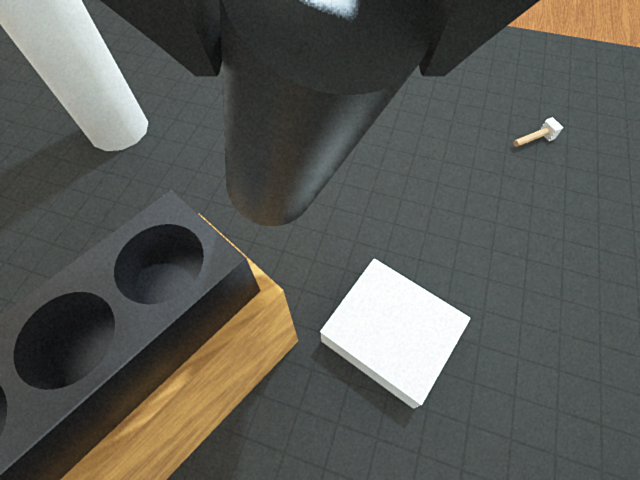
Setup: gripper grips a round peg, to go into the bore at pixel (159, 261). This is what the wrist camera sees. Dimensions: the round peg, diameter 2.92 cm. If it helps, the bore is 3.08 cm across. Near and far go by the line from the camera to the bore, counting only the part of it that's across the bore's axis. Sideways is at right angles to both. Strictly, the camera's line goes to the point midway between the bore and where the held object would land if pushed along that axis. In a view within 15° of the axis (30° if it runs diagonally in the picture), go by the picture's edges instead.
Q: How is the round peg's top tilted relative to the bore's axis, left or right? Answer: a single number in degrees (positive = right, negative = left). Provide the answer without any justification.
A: +3
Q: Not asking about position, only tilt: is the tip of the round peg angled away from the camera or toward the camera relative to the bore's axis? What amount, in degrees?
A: Away, 23°
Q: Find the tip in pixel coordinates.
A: (271, 183)
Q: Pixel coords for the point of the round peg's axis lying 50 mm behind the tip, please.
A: (296, 105)
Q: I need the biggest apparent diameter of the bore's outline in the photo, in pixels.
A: 95 px
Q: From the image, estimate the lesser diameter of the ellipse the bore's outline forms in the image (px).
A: 74 px
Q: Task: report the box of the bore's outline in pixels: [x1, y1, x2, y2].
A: [114, 224, 203, 304]
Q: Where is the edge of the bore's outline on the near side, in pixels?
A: (173, 298)
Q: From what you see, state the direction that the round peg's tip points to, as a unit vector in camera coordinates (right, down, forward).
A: [-0.23, 0.17, 0.96]
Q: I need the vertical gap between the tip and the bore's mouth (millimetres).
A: 17.0 mm
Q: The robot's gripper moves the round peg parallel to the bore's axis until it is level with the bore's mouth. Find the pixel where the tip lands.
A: (277, 211)
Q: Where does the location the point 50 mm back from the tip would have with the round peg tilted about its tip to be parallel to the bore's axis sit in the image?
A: (239, 39)
